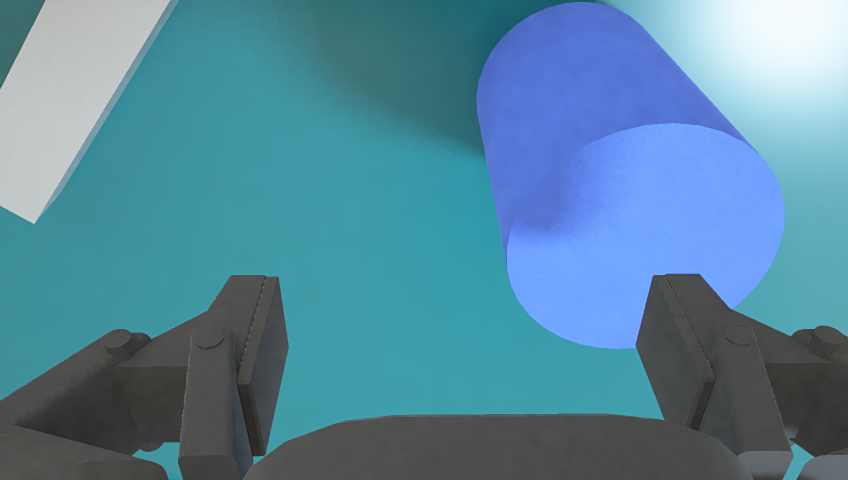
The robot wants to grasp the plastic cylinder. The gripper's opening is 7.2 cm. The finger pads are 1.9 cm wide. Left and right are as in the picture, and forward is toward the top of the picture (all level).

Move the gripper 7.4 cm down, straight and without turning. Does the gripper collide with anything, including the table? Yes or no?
Yes

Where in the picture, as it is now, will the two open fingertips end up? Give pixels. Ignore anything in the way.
[324, 144] and [571, 144]

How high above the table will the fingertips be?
4.7 cm

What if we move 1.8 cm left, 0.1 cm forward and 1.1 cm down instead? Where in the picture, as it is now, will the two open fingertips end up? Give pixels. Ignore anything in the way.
[204, 275] and [543, 274]

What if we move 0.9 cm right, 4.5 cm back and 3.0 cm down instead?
[353, 363] and [614, 362]

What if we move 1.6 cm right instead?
[366, 311] and [724, 309]

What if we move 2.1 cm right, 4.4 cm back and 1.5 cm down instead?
[394, 403] and [675, 401]

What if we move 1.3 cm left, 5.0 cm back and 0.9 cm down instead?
[262, 441] and [547, 439]

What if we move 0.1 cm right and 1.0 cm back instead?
[292, 348] and [636, 346]

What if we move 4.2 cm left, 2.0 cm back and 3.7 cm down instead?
[156, 278] and [431, 277]
